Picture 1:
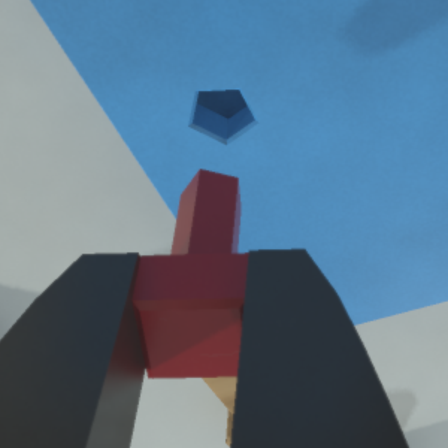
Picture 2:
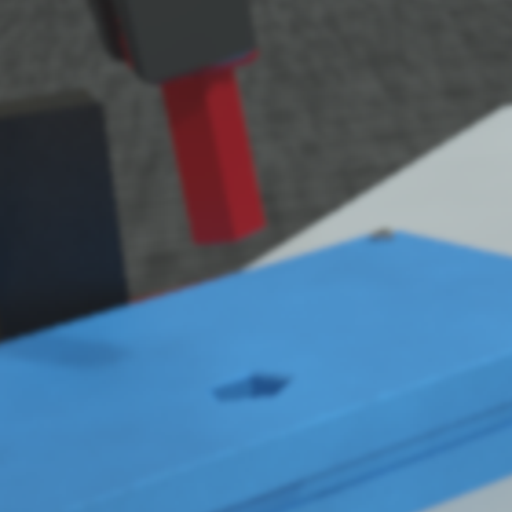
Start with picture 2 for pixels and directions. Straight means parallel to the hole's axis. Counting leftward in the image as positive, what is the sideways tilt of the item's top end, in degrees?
4°
